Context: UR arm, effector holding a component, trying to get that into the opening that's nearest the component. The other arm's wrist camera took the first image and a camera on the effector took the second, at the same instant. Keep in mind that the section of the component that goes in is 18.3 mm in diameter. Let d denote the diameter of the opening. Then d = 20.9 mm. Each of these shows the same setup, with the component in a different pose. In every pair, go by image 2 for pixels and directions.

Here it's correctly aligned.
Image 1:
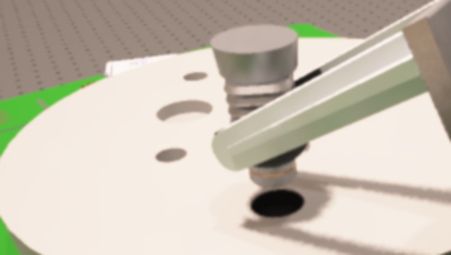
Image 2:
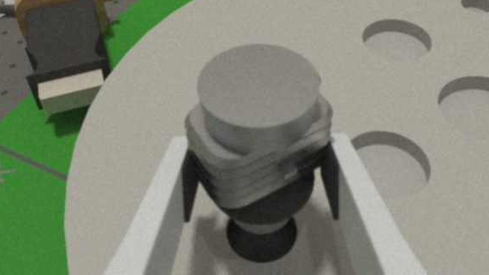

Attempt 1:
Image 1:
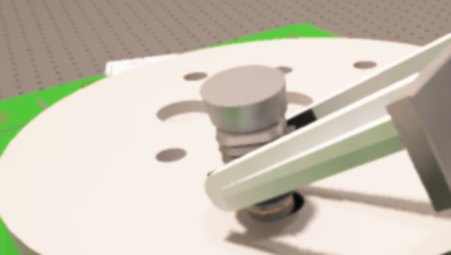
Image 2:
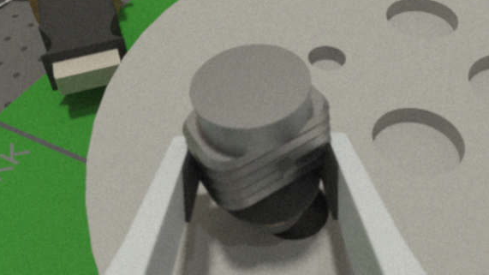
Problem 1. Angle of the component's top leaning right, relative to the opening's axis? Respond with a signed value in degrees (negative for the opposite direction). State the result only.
-6
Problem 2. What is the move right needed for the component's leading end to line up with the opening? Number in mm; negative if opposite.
5.8
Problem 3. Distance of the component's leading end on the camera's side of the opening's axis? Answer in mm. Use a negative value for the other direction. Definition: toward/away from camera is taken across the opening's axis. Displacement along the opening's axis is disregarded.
1.0
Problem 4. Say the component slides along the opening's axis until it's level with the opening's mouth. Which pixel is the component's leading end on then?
(271, 209)
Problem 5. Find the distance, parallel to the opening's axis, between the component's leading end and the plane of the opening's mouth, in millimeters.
1.0 mm

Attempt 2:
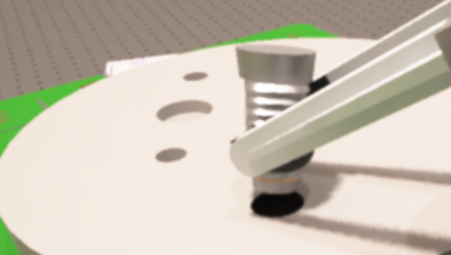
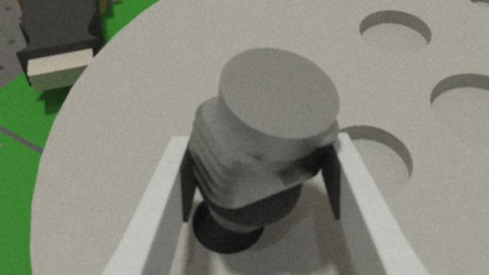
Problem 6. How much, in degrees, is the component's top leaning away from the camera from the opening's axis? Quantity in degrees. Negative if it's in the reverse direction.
-3
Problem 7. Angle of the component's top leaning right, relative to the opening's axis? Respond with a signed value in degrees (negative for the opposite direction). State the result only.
14
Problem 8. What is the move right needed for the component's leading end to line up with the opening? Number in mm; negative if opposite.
-3.3
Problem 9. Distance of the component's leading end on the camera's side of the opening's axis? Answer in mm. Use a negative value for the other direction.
-1.4
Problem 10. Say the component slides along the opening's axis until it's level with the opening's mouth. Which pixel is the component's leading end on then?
(239, 215)
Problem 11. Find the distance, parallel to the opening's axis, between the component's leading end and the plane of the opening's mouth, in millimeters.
5.2 mm

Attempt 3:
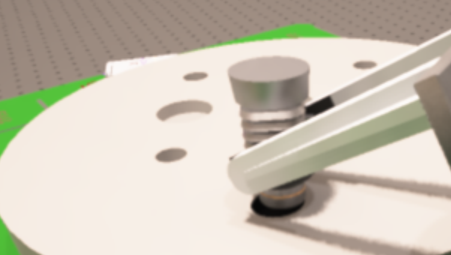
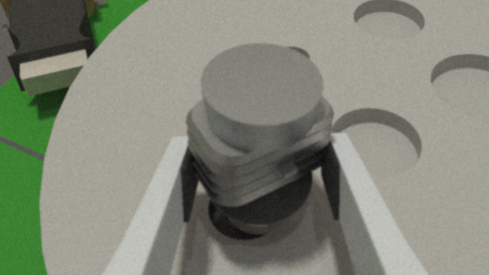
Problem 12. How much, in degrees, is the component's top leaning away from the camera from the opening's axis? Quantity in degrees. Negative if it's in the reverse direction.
0
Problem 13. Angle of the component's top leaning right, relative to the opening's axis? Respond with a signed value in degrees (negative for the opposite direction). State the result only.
3
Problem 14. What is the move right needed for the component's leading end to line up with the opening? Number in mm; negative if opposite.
-3.4
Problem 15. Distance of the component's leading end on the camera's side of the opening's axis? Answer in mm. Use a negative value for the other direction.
0.9
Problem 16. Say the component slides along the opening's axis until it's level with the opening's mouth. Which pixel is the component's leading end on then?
(256, 208)
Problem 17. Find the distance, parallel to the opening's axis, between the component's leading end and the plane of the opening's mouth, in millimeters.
0.5 mm

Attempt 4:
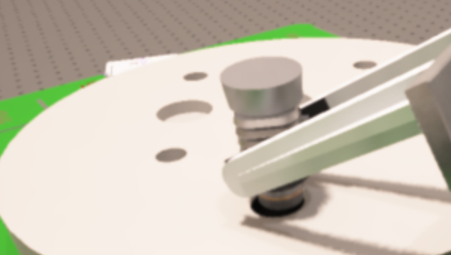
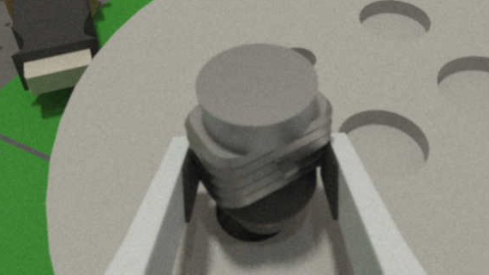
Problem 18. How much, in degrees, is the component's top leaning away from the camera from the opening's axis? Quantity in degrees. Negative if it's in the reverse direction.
0
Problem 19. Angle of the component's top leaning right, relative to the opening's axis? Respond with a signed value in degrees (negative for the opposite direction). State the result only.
-2
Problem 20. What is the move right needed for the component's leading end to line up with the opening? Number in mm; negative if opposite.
-3.6
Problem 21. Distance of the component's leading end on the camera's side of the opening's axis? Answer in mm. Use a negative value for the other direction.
0.0
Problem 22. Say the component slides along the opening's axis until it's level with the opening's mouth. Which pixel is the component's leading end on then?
(265, 208)
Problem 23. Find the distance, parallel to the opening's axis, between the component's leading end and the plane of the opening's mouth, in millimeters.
0.5 mm
